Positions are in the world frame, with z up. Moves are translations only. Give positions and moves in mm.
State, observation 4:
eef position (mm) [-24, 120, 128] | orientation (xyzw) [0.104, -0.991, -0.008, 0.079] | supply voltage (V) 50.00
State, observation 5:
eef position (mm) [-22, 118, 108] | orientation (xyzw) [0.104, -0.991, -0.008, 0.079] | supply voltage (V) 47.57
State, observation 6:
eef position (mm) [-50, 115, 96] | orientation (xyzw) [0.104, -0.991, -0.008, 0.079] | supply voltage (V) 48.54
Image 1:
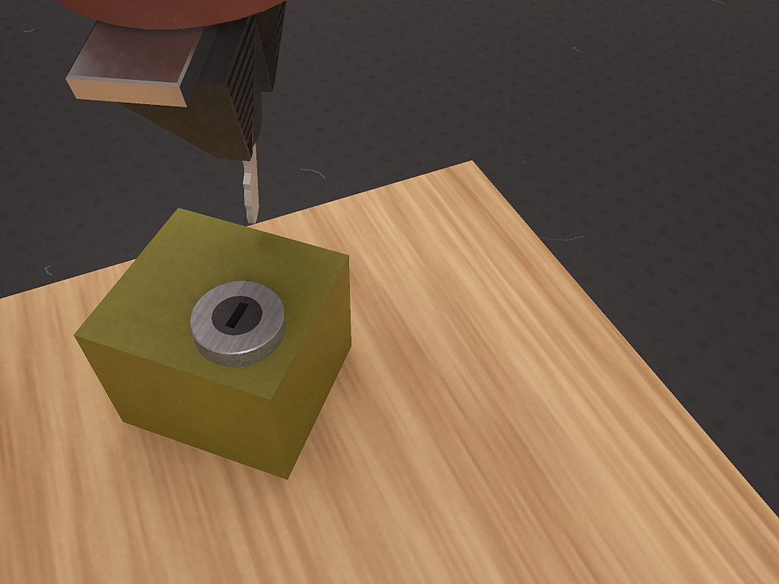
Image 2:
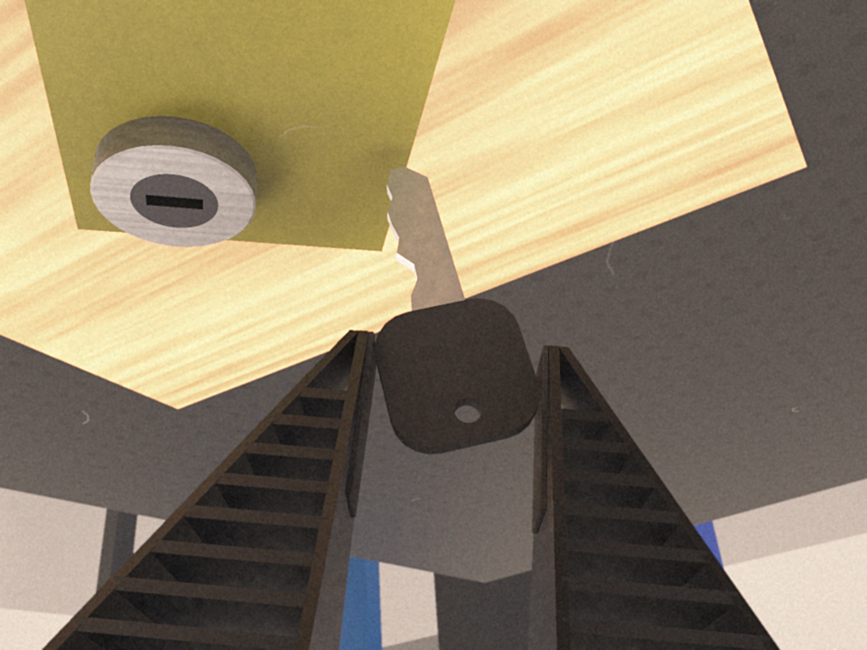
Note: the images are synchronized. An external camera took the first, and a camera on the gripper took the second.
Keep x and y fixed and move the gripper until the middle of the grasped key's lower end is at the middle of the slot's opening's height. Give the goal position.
[-50, 115, 96]

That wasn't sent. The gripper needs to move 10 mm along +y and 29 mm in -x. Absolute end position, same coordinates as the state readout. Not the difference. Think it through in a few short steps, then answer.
Now at [-50, 115, 96]
Move by [-29, 10, 0]
x: -50 - 29 = -79
y: 115 + 10 = 125
z: 96 + 0 = 96
Final answer: [-79, 125, 96]

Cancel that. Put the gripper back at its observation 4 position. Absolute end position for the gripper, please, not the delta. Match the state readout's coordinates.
[-24, 120, 128]
